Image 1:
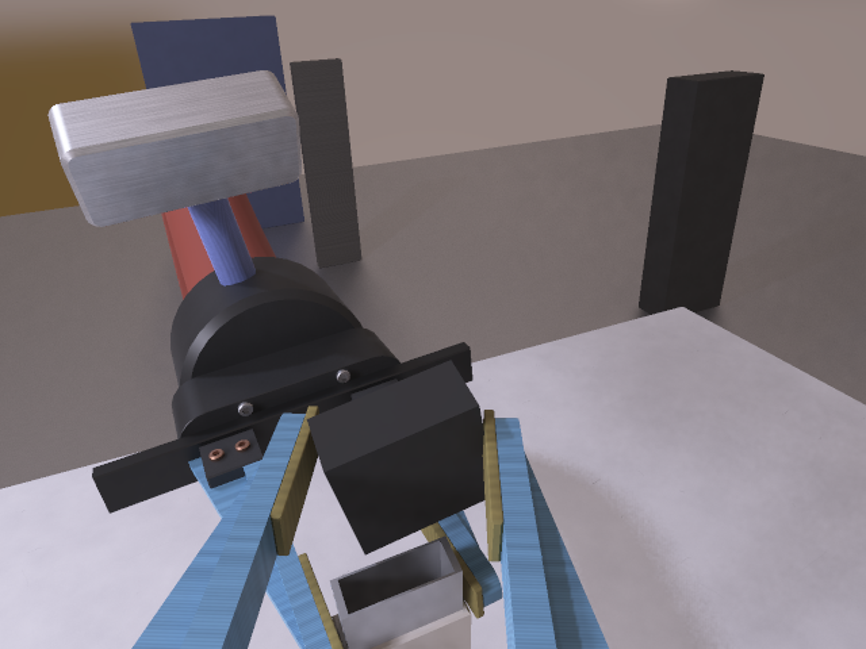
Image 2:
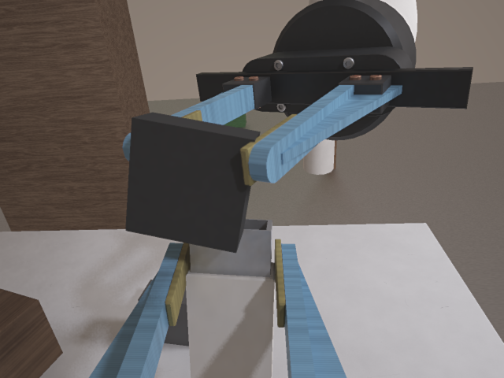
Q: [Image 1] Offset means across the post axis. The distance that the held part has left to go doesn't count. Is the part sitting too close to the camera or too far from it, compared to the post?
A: Too far
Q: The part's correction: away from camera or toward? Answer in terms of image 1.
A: Toward the camera.
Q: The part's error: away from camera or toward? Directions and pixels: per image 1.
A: Away from the camera.
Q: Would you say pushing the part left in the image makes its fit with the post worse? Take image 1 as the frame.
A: No
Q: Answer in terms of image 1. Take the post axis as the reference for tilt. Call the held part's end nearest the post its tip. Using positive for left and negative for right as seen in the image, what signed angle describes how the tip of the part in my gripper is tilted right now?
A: -8°
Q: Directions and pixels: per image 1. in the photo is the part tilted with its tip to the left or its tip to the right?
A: right
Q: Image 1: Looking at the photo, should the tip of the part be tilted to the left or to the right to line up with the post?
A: To the left.
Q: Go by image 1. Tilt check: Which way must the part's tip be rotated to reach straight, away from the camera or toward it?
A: The tip must be rotated 3° toward the camera.
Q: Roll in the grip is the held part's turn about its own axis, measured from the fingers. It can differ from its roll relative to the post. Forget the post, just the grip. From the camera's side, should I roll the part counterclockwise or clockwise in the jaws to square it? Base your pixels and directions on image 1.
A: clockwise
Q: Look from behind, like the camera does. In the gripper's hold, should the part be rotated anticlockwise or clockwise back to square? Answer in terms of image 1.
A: It should be rotated clockwise by 24 degrees.
